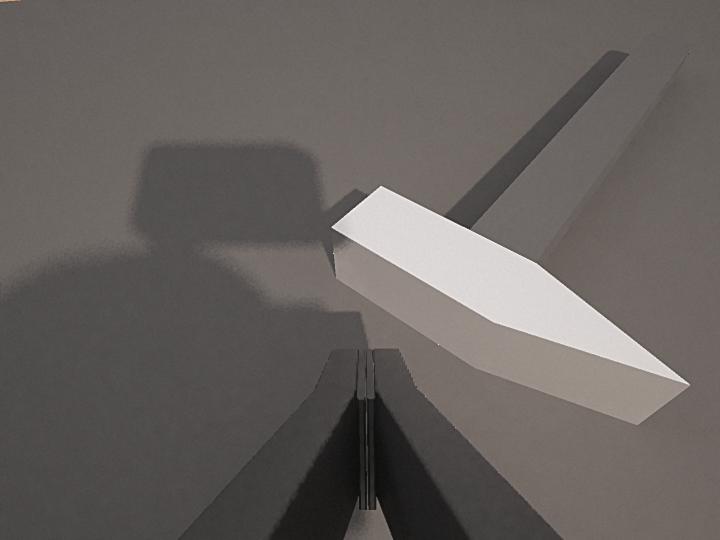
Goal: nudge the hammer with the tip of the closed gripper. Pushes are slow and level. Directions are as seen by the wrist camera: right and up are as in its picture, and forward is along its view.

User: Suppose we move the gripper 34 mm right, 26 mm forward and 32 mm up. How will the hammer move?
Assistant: It slides along with almost no turn.

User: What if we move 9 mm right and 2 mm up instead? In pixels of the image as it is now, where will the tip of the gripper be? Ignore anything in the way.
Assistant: (402, 386)

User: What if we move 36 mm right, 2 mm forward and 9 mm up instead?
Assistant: (512, 358)

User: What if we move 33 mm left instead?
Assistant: (230, 395)

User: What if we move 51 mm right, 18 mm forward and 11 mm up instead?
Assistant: (543, 337)

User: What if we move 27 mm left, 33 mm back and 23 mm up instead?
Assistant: (203, 313)
